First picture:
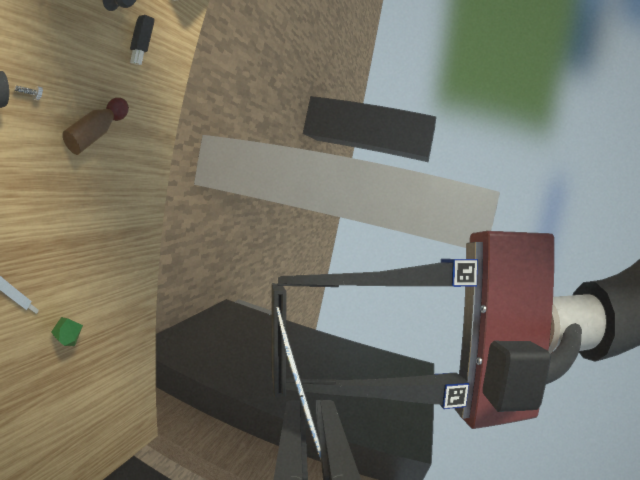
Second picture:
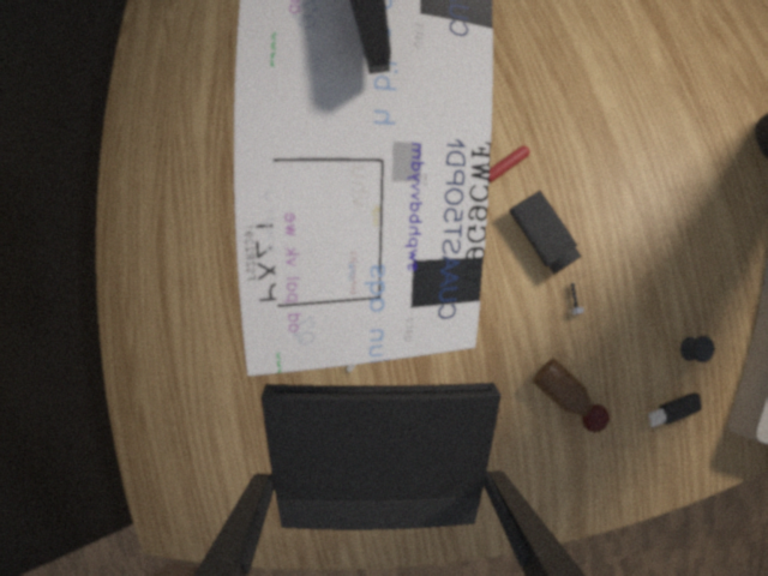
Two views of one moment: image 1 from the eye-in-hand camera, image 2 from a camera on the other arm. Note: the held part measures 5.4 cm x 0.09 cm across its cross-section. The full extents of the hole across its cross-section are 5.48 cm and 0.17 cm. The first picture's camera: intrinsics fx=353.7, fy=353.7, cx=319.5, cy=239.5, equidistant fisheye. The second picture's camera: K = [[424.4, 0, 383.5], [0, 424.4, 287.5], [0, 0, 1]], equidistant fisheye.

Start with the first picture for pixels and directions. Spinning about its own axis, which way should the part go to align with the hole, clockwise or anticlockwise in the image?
It should go clockwise.
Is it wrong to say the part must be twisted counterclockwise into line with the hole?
Yes
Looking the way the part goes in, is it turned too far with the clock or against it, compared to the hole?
Against it
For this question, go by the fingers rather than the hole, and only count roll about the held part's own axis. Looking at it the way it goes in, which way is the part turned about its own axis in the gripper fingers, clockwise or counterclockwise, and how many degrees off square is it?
16° counterclockwise
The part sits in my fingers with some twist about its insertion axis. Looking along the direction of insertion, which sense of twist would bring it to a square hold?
Clockwise
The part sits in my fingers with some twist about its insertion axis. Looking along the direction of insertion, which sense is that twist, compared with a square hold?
Counterclockwise
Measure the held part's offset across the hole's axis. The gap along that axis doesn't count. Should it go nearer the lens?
Yes
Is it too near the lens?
No
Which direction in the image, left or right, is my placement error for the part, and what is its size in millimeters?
Right, 4.7 mm
